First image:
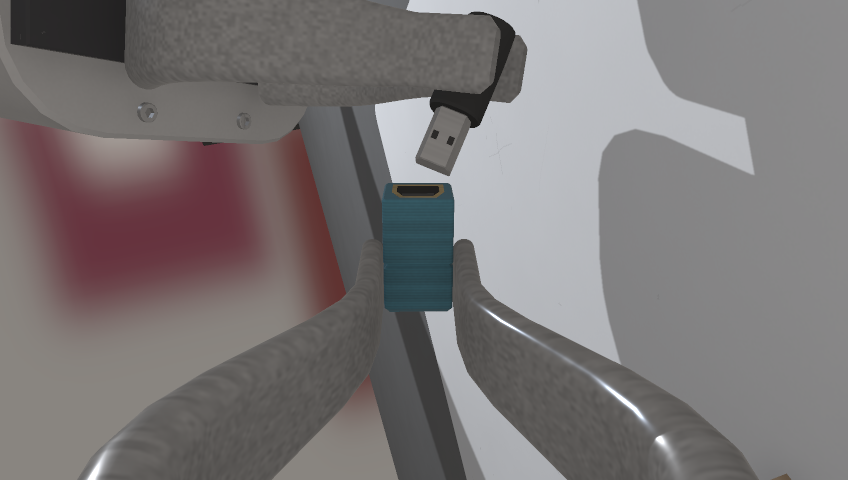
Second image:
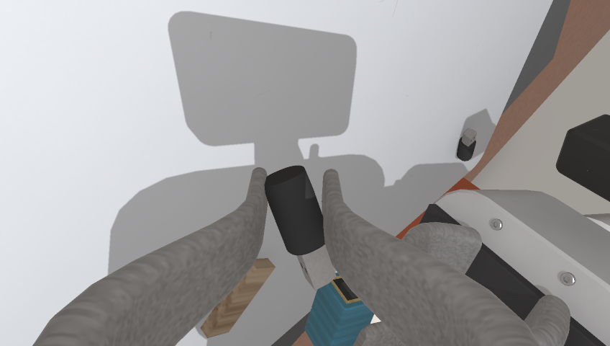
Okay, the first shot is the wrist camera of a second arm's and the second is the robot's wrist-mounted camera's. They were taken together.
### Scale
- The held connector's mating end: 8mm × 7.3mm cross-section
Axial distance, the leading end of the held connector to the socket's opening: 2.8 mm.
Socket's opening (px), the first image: (418, 190)
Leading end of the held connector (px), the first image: (432, 166)
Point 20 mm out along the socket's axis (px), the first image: (417, 87)
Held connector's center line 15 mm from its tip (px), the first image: (459, 102)
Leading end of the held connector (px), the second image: (321, 278)
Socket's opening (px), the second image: (350, 287)
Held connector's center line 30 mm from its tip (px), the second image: (286, 184)
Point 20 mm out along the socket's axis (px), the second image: (370, 233)
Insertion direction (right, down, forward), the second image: [-0.22, 0.86, 0.47]
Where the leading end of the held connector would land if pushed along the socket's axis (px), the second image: (319, 286)
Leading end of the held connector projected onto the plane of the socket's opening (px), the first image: (432, 179)
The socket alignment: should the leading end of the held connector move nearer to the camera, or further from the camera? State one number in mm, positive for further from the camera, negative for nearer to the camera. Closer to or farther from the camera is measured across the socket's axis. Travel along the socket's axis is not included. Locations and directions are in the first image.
-9
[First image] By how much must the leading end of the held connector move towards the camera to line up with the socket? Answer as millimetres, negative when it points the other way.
9
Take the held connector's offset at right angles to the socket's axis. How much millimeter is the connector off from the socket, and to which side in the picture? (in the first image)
3 mm to the right
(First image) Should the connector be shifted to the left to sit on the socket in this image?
Yes
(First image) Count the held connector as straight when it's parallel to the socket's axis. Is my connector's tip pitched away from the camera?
No.
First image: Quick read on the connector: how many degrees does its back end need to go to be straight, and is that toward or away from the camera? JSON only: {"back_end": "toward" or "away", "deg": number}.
{"back_end": "toward", "deg": 24.7}
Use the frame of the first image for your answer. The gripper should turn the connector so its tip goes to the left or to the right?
So the tip goes to the right.
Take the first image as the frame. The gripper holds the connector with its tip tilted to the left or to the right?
The tip is tilted to the left.
